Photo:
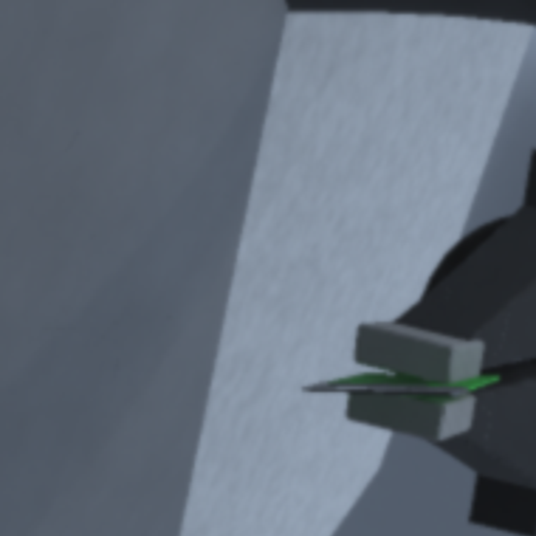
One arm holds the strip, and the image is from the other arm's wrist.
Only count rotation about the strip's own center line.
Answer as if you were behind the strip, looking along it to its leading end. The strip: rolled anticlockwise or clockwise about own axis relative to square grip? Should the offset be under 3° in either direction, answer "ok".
Clockwise
